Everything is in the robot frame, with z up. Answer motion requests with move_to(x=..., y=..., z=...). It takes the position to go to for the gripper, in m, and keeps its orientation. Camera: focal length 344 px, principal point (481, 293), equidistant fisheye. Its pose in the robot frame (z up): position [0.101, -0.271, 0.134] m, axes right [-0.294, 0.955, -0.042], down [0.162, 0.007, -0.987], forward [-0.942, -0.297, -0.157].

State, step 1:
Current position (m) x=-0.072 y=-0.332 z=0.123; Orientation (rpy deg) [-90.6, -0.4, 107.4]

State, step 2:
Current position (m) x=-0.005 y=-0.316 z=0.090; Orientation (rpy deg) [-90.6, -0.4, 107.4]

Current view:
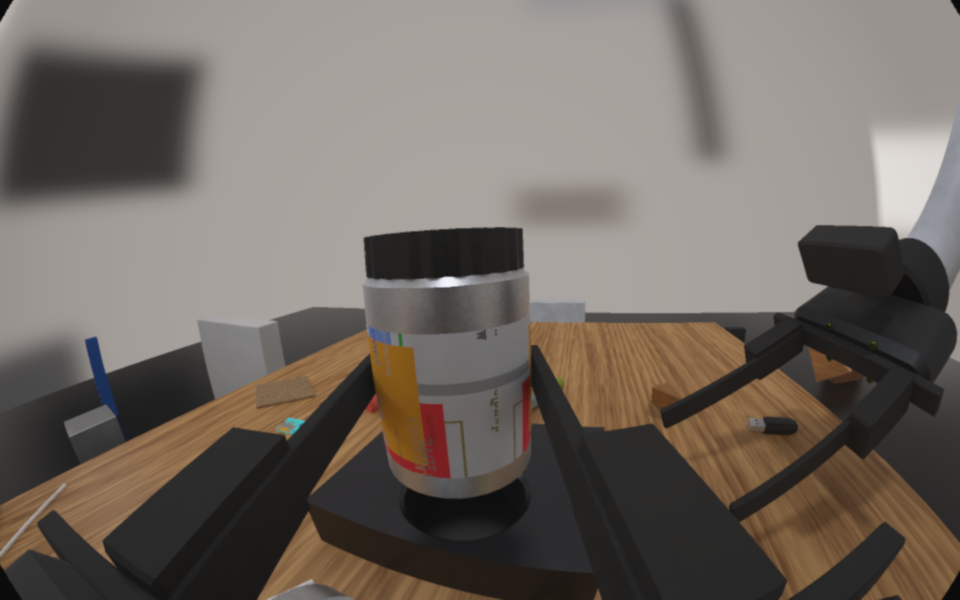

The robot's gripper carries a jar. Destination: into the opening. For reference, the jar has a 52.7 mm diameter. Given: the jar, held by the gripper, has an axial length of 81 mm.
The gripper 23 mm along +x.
move_to(x=0.018, y=-0.316, z=0.090)
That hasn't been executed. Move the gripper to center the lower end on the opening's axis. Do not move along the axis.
move_to(x=-0.014, y=-0.319, z=0.090)
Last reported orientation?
[-90.6, -0.4, 107.4]
